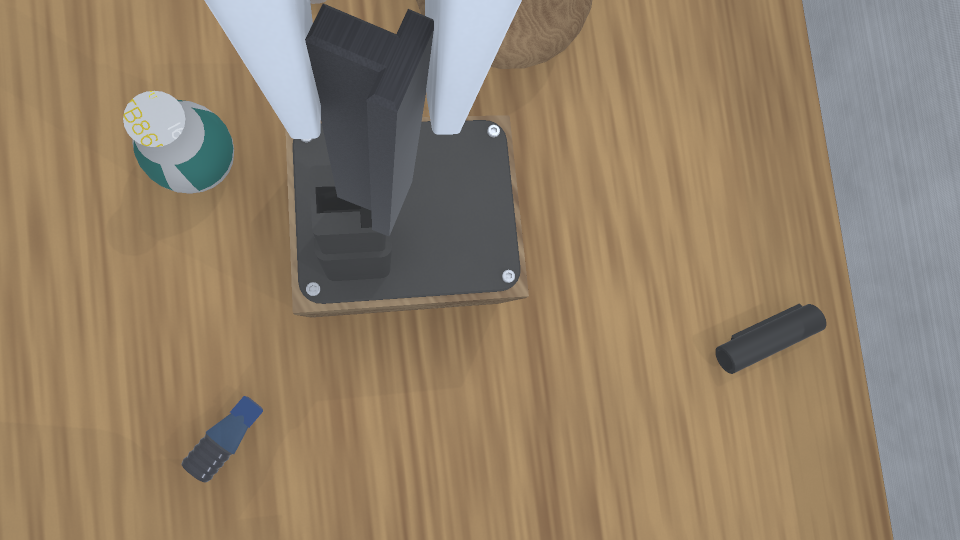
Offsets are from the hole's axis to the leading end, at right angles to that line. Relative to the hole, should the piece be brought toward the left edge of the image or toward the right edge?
It should be brought toward the left edge.
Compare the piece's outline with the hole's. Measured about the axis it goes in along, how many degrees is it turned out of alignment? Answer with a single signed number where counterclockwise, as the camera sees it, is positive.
-25.6 degrees
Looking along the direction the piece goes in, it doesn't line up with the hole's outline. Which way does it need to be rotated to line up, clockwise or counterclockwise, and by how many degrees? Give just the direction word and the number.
counterclockwise 25.6
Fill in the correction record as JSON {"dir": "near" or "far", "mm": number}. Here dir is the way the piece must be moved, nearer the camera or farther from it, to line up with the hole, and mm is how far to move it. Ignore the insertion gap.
{"dir": "far", "mm": 3}
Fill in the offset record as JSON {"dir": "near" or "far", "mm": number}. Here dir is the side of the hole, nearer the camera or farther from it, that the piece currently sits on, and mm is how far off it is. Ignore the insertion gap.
{"dir": "near", "mm": 3}
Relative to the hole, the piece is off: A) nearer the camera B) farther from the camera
A
